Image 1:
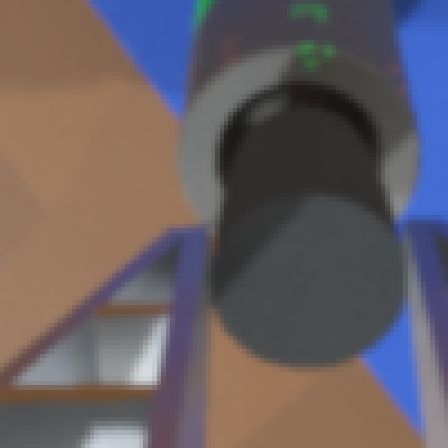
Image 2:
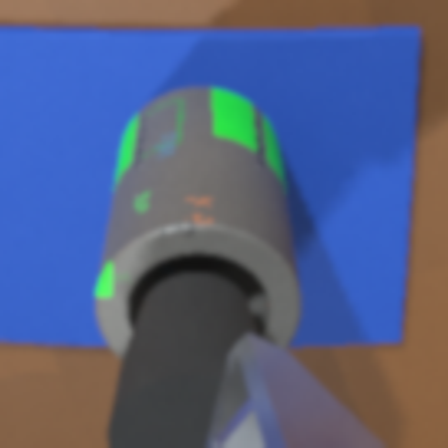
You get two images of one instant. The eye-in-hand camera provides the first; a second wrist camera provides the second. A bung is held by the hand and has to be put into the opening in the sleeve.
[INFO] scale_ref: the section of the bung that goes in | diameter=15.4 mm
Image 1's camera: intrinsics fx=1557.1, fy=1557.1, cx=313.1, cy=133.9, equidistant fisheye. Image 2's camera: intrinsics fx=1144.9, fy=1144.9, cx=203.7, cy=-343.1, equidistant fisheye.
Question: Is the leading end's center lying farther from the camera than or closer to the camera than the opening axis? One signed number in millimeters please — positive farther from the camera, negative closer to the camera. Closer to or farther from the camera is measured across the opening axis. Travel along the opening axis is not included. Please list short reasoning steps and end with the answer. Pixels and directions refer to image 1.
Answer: Image 1: leading end at (302, 166), opening at (299, 160)
Image 2: leading end at (196, 317), opening at (198, 311)
Let g be the gap along the axis, d the offset away from image 1's camera, and s the offset to the right in image 1
s ≈ 0.2 mm
In image 1 it looks 0.6 mm out along the axis: 0.42 g + 0.91 d = 0.6
In image 2 it looks 0.7 mm out along the axis: 0.54 g - 0.43 d + 0.72 s = 0.7
Solving: g = 1.1 mm, d = 0.1 mm
Answer: +0.1

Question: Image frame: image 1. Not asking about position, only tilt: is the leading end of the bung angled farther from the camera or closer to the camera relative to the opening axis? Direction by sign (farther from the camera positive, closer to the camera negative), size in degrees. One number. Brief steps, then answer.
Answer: If it were straight, the bung would be seen about 25° from end-on
It's seen about 25° from end-on
Its back end leans 25 - 25 = 0°
Answer: 0
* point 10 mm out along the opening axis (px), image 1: (301, 207)
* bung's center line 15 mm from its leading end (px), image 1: (306, 241)
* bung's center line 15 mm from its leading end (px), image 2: (194, 395)
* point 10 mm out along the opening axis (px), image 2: (197, 360)
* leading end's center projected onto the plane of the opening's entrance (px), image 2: (196, 312)
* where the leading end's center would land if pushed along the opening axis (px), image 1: (302, 161)
